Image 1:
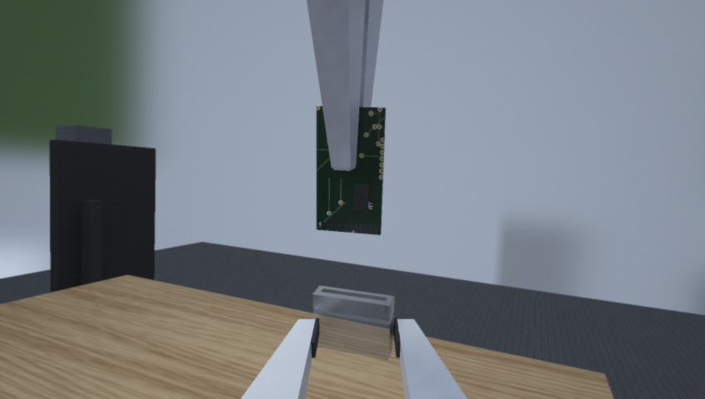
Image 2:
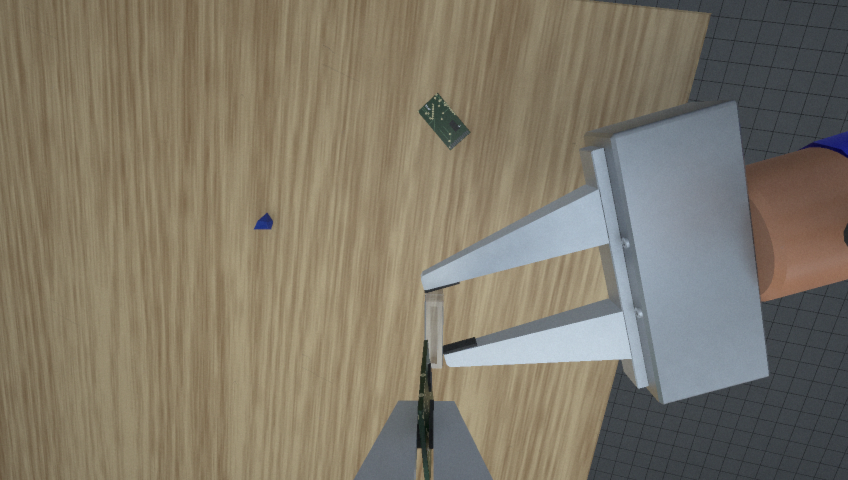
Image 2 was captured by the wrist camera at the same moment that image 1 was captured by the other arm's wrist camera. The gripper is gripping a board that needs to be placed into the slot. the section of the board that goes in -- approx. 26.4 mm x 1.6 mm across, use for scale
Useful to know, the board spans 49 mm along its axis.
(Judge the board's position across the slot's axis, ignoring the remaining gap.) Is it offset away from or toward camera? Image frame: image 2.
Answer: Away
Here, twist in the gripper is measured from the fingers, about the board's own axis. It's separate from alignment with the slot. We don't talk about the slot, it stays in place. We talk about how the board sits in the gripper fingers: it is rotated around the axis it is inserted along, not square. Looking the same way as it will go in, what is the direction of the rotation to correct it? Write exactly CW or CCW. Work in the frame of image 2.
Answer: CW
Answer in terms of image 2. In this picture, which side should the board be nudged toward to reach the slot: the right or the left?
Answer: It should be nudged toward the right.
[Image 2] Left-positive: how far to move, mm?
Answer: -2 mm
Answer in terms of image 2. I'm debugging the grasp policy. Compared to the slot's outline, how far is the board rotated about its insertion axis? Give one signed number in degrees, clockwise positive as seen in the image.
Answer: -5°
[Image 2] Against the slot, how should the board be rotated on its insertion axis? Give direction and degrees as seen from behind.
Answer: Clockwise 5°
